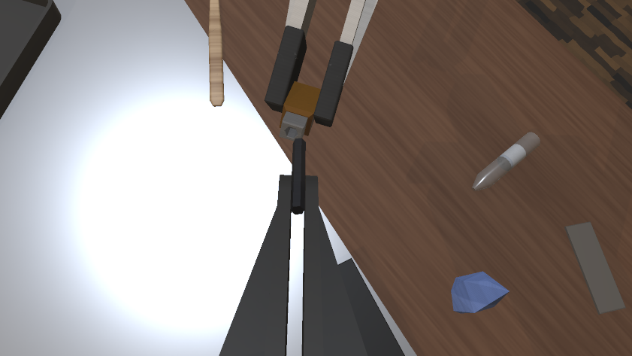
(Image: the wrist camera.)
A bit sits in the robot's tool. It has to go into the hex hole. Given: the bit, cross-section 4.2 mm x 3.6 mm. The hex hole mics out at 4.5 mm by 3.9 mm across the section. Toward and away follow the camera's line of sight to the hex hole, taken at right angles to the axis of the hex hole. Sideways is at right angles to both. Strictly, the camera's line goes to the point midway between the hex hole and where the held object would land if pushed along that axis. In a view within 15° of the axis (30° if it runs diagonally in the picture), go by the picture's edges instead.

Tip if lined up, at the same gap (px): [288, 139]

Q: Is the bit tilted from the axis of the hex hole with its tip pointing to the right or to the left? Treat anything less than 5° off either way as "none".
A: Left

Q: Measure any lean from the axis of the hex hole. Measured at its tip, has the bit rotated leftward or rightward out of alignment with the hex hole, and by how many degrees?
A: Leftward, 12°
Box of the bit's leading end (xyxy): [293, 137, 305, 146]
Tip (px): [299, 142]
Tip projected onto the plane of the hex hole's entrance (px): [302, 135]
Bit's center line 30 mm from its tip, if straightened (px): [275, 204]
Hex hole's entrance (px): [291, 132]
